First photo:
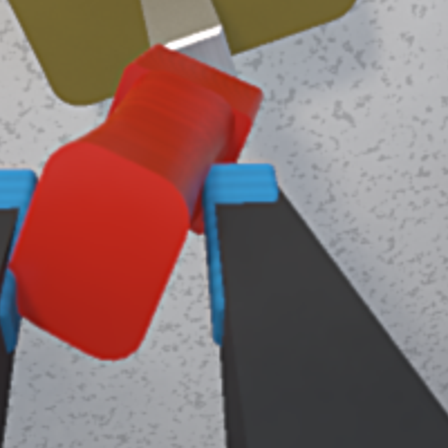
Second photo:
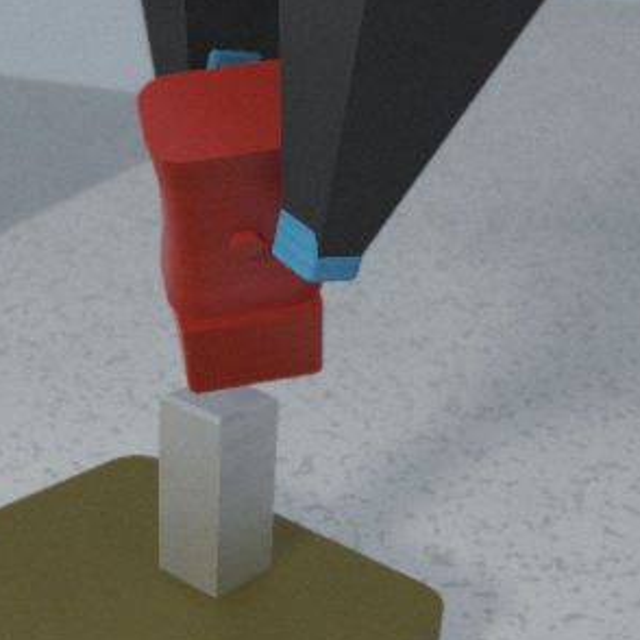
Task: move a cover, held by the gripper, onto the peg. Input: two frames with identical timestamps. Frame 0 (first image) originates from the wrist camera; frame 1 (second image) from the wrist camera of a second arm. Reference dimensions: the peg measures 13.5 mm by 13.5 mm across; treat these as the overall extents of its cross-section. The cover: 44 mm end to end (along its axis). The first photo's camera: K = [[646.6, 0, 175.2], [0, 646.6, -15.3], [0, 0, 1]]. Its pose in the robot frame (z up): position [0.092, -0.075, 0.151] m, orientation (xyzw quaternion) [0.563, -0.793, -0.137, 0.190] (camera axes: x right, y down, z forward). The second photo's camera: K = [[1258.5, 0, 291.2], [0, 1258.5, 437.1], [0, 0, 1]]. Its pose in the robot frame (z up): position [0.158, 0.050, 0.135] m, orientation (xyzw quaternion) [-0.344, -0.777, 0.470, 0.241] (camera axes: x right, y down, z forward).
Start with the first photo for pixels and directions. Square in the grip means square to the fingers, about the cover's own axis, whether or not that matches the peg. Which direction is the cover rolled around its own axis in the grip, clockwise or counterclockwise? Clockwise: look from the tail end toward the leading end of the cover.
Clockwise
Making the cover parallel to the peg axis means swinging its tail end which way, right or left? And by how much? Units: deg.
Right, 17°
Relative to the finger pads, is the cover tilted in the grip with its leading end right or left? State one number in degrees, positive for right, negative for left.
16
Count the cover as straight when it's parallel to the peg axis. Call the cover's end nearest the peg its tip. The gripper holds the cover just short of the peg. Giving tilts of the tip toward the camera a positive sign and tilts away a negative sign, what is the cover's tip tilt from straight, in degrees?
-24°
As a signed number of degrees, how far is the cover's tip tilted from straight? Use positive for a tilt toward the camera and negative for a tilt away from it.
-24°
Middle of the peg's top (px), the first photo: [197, 69]
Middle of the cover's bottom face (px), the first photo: [188, 118]
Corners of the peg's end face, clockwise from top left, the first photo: [158, 54], [219, 33], [235, 83], [177, 103]
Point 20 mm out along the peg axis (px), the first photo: [220, 138]
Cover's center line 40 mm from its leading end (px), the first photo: [105, 235]
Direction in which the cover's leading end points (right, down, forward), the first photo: [0.25, -0.12, 0.96]
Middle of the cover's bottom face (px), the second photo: [245, 332]
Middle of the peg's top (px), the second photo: [219, 395]
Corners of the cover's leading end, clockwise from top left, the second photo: [169, 294], [297, 273], [324, 373], [189, 396]
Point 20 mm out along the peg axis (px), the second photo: [223, 275]
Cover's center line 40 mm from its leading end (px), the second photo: [231, 132]
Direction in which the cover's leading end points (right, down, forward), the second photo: [0.01, 0.57, 0.82]
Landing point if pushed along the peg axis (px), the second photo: [242, 401]
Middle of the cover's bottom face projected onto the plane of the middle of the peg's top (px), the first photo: [177, 80]
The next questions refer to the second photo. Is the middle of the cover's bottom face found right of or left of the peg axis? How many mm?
Right, 4 mm
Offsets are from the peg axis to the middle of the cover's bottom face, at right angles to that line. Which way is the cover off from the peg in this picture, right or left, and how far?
Right, 4 mm
